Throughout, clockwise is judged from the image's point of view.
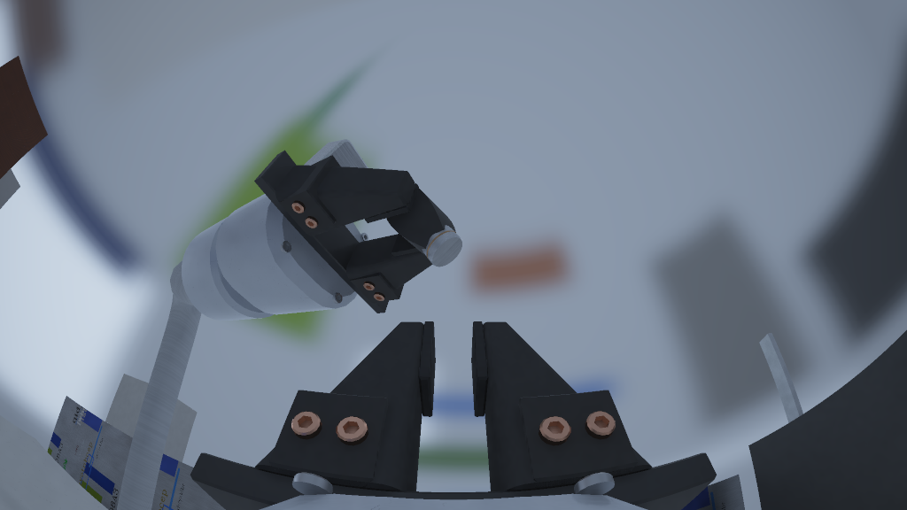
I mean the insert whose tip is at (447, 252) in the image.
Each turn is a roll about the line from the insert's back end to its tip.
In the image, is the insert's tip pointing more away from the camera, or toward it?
Toward
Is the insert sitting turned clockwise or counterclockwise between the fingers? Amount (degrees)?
Counterclockwise, 12°
